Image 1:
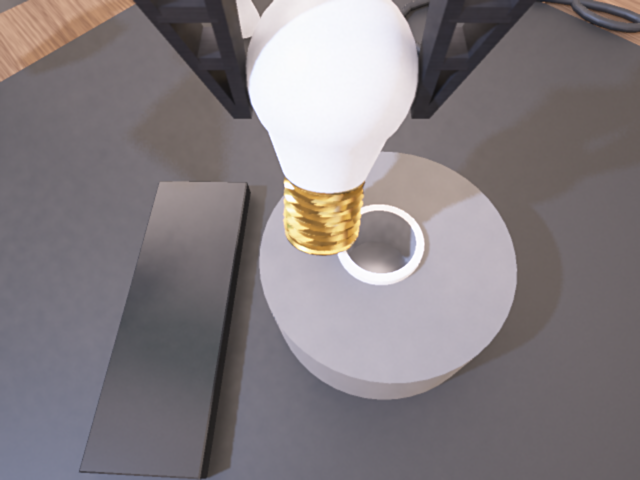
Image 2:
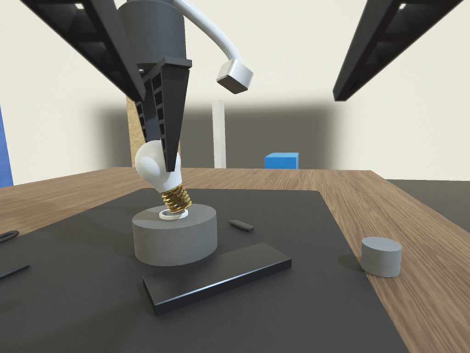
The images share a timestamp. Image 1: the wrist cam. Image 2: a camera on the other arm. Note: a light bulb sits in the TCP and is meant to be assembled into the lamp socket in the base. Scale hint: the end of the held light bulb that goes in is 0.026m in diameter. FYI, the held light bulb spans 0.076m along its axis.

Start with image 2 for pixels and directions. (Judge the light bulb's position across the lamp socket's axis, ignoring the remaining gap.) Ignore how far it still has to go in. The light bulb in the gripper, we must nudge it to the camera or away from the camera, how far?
Away from the camera, 19.6 mm.

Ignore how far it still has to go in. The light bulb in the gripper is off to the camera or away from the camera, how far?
To the camera, 19.6 mm.

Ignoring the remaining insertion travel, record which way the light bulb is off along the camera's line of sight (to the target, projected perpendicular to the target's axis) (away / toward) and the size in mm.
Toward, 19.6 mm

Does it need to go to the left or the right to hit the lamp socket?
left

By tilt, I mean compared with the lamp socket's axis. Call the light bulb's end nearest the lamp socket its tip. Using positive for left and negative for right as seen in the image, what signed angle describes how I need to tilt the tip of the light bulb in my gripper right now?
22°

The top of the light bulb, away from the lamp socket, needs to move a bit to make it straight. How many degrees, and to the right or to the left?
22° to the right

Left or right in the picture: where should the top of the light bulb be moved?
Right

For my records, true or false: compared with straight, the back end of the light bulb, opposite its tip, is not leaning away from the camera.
True

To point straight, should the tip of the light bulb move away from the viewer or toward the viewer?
toward

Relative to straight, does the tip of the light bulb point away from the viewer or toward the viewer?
away
